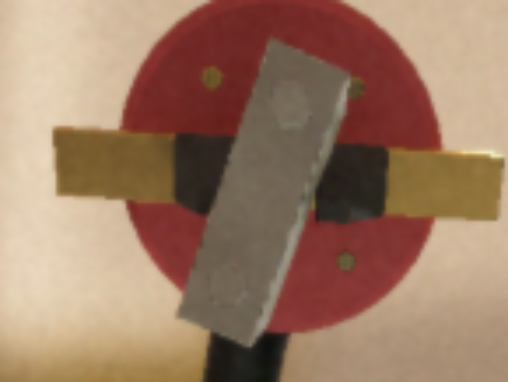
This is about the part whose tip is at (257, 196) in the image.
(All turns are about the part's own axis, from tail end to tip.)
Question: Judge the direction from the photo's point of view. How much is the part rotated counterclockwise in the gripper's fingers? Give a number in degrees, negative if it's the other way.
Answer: -19
